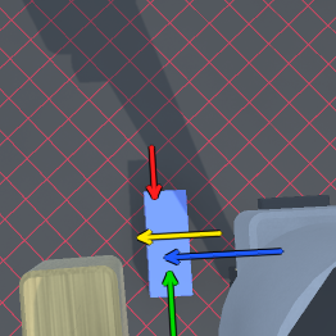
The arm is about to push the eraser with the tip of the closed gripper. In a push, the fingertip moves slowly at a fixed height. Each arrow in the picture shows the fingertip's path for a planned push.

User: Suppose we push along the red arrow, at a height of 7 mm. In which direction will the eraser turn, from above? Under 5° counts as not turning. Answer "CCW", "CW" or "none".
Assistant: none
